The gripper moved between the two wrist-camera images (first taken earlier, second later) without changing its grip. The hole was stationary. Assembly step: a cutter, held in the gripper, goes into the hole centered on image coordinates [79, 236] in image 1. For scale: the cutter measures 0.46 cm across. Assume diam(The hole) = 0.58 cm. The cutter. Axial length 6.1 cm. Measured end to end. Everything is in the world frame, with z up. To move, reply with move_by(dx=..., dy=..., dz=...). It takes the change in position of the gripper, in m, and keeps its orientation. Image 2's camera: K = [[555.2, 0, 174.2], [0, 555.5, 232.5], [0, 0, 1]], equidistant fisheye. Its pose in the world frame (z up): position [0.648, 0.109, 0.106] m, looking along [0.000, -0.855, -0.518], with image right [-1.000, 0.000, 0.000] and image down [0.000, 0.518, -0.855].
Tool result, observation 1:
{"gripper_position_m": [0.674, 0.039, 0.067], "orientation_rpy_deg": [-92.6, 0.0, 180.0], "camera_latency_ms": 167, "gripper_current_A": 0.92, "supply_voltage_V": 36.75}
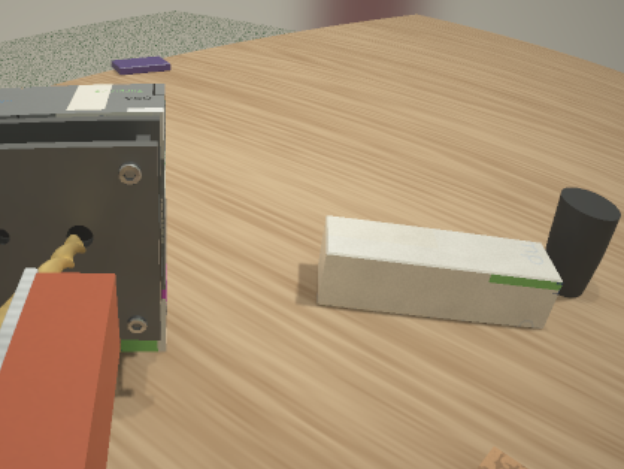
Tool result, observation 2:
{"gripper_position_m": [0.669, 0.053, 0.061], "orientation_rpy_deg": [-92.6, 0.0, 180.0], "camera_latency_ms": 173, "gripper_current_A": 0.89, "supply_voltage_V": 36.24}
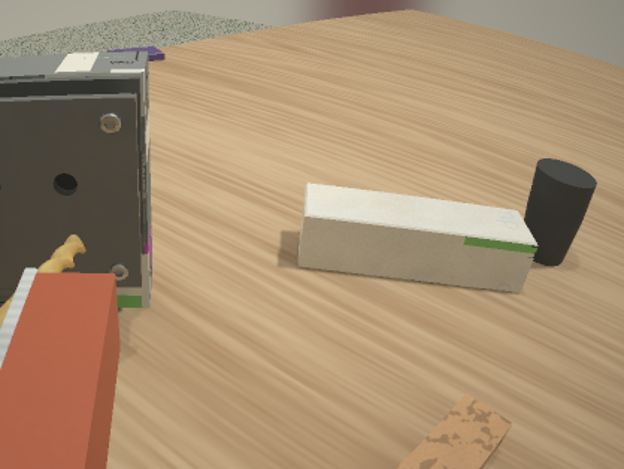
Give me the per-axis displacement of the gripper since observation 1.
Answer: [-0.005, 0.014, -0.006]

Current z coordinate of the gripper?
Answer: 0.061
